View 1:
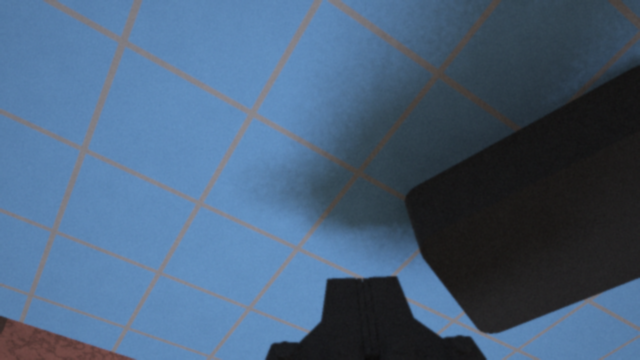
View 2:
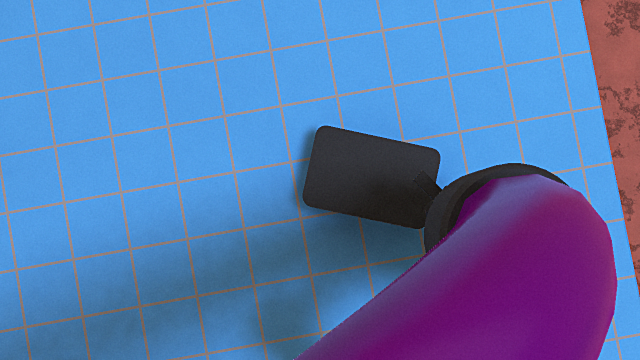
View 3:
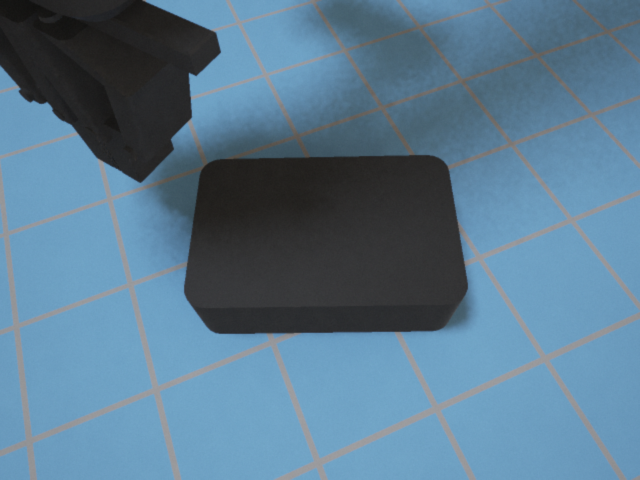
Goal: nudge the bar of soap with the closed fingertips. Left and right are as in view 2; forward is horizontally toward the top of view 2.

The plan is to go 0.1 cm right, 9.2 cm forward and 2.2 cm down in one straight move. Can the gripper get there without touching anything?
No.
